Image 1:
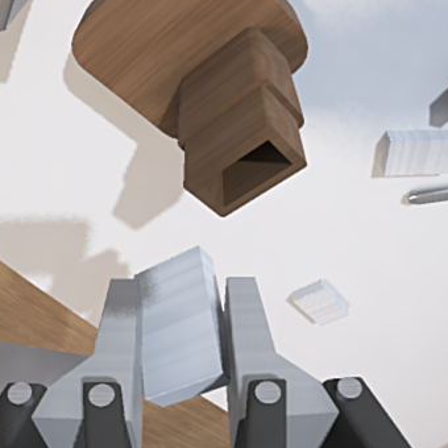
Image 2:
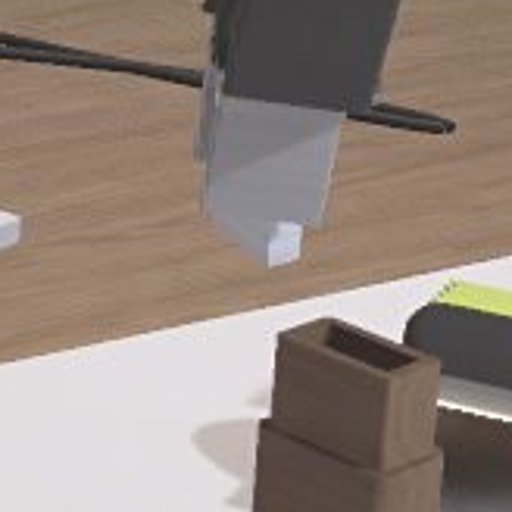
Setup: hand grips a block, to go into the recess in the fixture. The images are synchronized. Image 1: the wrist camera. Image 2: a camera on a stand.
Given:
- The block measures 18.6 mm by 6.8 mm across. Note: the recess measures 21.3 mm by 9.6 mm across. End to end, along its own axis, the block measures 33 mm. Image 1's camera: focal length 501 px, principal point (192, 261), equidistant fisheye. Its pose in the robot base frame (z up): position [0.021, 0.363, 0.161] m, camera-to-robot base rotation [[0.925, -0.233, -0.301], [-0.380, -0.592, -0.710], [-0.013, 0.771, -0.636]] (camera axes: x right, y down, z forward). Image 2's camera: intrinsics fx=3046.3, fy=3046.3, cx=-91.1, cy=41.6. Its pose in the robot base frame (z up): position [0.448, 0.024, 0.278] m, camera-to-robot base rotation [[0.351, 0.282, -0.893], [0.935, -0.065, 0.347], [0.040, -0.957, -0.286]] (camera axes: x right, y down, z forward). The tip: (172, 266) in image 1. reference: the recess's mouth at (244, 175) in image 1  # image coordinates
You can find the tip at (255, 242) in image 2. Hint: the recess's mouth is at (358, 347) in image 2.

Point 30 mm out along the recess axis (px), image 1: (253, 276)
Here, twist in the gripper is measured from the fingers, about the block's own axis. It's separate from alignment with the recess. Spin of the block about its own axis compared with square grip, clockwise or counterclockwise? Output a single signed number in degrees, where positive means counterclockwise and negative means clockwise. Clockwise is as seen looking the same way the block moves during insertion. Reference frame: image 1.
30
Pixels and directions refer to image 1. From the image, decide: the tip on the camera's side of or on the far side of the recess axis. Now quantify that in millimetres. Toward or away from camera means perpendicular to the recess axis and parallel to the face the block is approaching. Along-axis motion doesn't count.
18 mm to the far side
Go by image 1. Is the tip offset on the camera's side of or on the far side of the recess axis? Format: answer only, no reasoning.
Far side
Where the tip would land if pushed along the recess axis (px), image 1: (174, 227)
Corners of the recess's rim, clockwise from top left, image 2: (296, 334), (330, 323), (421, 359), (387, 372)
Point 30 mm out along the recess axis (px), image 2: (372, 190)
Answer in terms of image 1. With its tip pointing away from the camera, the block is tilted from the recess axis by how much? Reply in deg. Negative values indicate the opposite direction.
-3
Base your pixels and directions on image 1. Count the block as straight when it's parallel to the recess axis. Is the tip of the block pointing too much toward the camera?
Yes
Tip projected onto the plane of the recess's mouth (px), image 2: (250, 307)
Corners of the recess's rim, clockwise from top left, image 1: (197, 186), (268, 139), (292, 164), (223, 207)
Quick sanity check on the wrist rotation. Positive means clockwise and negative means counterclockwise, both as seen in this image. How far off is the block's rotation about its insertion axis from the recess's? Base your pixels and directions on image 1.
13°
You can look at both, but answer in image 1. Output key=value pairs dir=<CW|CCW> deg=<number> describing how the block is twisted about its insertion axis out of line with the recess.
dir=CW deg=13
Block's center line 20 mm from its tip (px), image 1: (182, 337)
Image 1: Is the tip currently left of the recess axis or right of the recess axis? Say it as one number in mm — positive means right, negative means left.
-18
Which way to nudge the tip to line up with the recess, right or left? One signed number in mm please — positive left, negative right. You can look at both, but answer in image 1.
-18
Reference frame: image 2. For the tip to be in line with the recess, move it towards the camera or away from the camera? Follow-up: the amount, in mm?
15 mm towards
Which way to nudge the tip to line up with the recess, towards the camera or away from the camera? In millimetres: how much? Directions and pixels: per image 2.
15 mm towards
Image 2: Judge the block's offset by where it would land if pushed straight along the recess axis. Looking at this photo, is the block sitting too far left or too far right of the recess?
It's sitting too far left.
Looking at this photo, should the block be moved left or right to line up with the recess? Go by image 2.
It should be moved right.
